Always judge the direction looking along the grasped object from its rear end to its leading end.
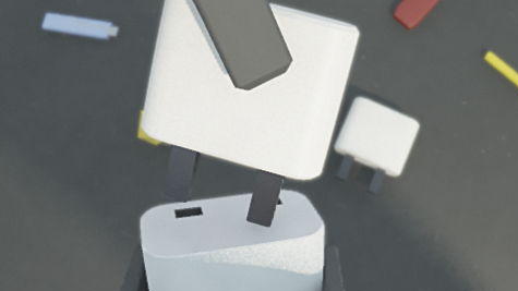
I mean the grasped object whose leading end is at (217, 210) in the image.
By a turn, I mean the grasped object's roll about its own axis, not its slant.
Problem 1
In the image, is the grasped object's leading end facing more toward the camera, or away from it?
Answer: Away
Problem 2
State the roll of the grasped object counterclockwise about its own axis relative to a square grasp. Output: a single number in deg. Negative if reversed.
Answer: -23
